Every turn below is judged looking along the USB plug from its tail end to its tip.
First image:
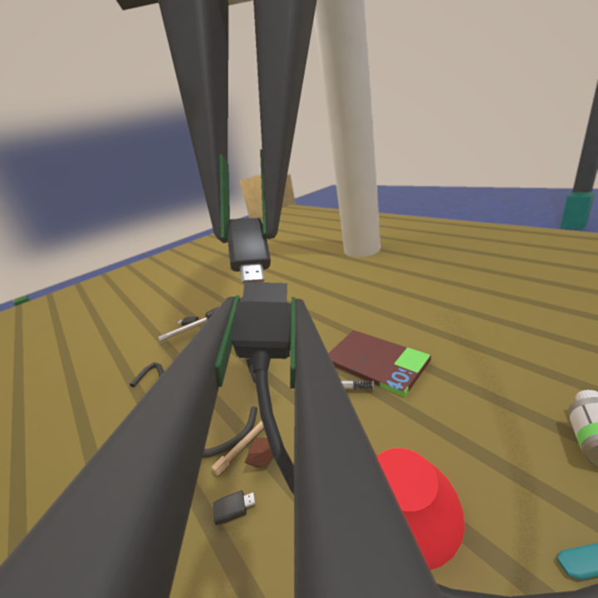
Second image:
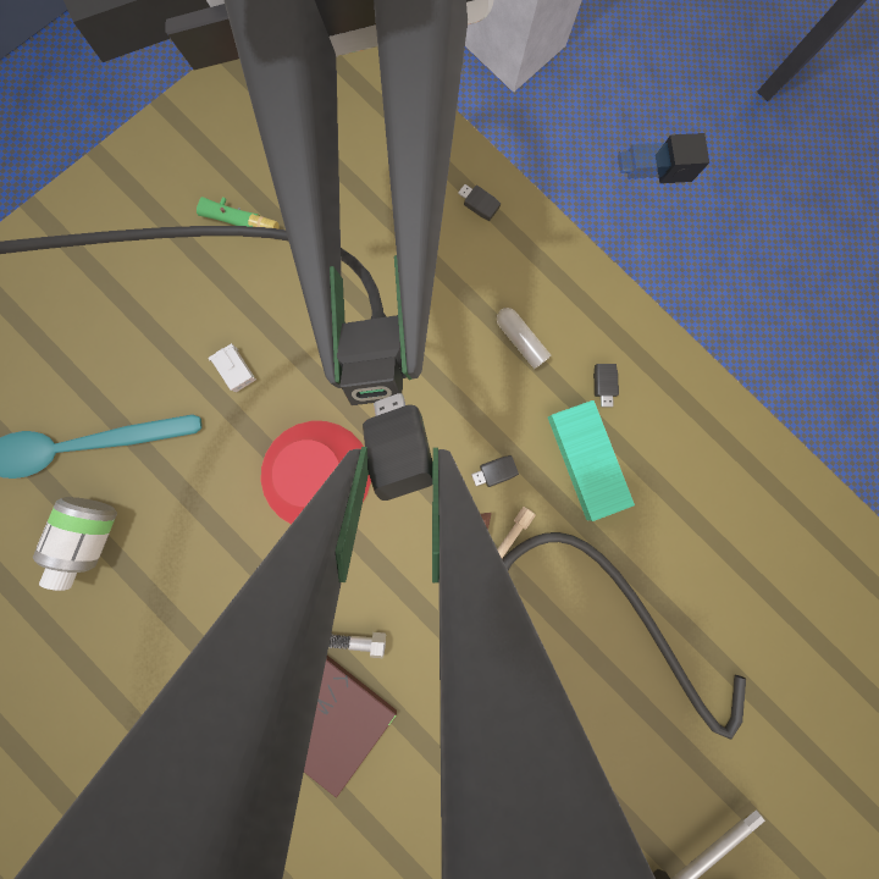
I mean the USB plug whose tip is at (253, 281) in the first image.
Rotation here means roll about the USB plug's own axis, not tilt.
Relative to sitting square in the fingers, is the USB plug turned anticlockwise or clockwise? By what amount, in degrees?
Anticlockwise, 17°
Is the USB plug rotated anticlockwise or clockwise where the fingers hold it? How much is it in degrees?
Anticlockwise, 17°
